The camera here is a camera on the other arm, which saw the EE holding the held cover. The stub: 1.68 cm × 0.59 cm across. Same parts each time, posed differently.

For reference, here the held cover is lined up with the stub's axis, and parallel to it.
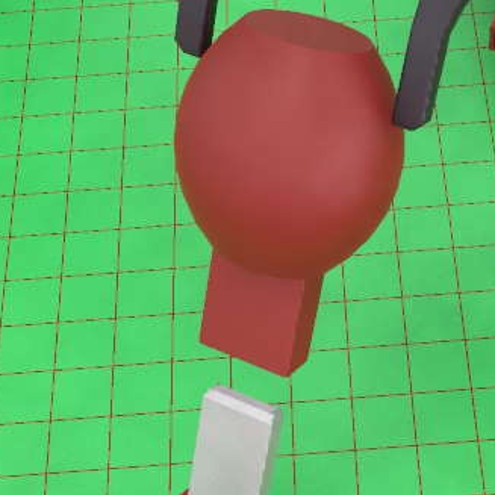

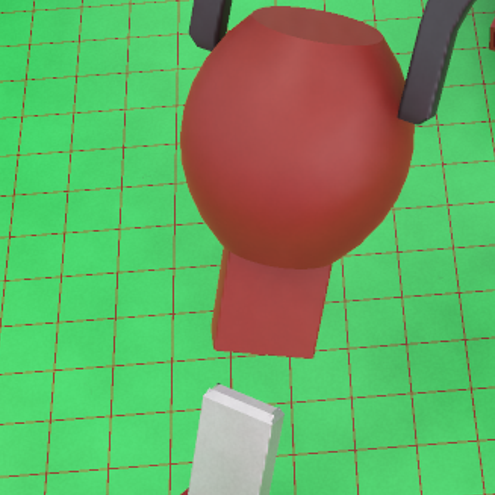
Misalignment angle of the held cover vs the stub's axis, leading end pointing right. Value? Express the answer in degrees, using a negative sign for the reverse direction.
0

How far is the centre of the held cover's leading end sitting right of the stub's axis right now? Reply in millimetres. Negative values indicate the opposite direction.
1

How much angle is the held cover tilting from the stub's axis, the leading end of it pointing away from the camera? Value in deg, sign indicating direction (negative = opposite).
0

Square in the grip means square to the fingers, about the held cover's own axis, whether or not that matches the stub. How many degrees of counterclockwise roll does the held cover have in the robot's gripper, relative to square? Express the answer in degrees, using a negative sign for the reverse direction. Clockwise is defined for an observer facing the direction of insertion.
32

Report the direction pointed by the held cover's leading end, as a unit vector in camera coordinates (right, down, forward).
[-0.20, 0.85, 0.48]

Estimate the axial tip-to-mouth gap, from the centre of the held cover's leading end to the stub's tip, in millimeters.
12 mm

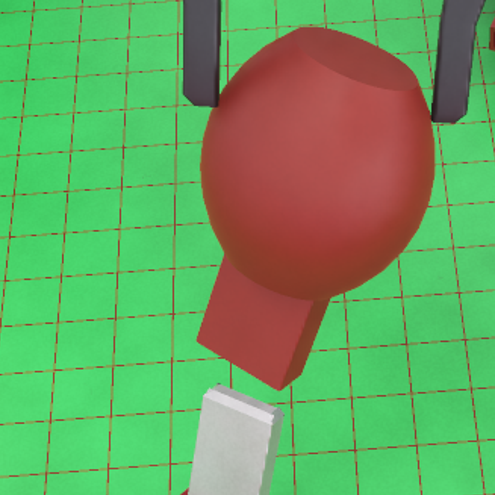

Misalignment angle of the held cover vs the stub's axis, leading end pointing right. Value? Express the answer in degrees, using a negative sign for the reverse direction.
-8

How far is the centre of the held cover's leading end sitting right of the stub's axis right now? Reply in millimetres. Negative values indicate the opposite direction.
-1

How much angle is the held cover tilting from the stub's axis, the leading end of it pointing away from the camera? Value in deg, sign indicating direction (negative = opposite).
4

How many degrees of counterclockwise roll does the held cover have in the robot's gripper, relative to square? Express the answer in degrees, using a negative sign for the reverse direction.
-27

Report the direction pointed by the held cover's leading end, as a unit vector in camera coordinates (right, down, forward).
[-0.33, 0.79, 0.52]

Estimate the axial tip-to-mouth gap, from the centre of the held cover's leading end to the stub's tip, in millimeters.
11 mm
